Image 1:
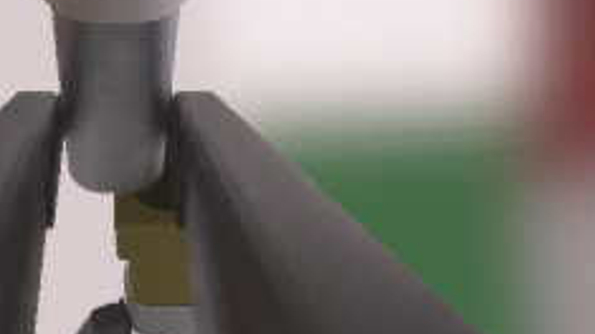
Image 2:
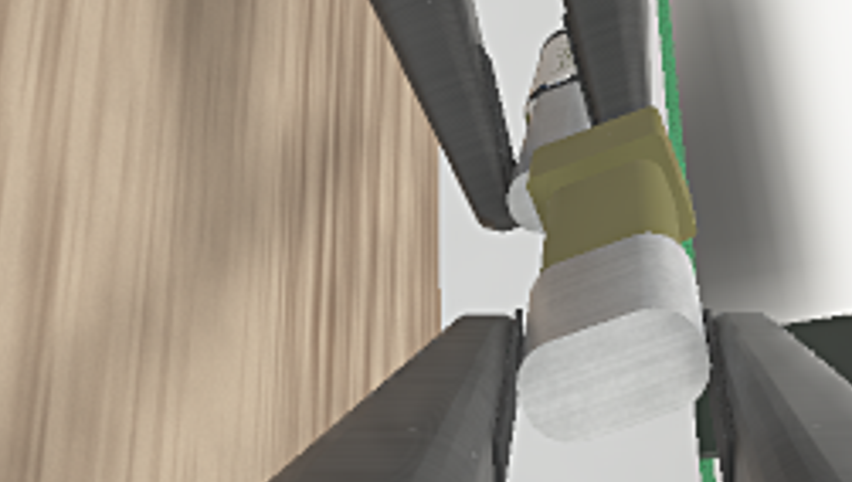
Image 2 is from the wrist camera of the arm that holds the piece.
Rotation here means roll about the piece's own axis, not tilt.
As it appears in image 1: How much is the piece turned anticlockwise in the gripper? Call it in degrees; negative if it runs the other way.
-20
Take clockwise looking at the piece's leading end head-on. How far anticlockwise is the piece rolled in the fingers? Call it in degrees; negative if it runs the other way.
-20
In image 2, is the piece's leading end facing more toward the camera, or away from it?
Away
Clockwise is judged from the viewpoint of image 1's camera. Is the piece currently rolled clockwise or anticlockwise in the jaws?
Clockwise
